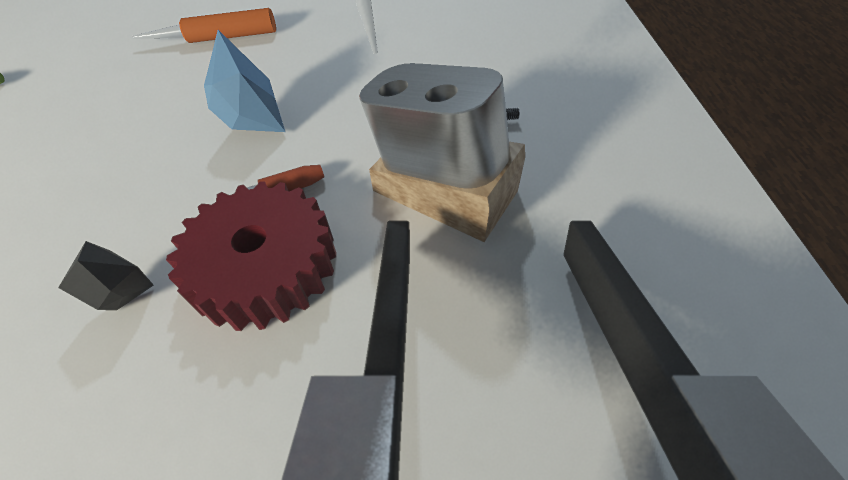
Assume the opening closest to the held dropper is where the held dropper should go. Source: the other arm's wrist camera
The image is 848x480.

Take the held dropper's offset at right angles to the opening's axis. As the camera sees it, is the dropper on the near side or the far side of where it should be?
the near side
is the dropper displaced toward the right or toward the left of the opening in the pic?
toward the left
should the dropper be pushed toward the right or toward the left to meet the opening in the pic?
toward the right
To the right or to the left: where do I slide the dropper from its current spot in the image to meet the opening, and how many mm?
To the right, 2.3 mm
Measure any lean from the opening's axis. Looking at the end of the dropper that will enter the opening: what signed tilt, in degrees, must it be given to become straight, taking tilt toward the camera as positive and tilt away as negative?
-5°
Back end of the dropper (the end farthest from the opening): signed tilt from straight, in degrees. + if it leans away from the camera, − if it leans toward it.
5°
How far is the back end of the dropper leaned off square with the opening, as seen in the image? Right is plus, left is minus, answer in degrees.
4°
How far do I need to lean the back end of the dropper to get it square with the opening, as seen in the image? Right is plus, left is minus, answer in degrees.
-4°
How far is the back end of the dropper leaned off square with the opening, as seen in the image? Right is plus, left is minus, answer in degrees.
4°
